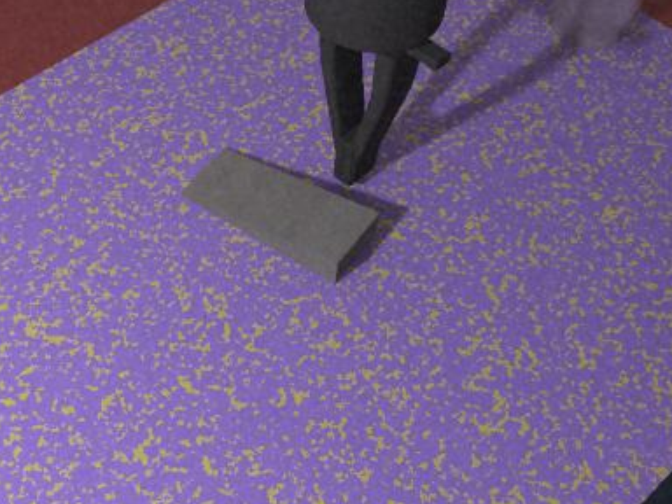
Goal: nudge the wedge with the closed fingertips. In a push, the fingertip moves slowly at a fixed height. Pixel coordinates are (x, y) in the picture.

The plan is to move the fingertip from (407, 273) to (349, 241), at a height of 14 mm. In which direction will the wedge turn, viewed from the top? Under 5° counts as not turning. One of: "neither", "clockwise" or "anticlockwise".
neither
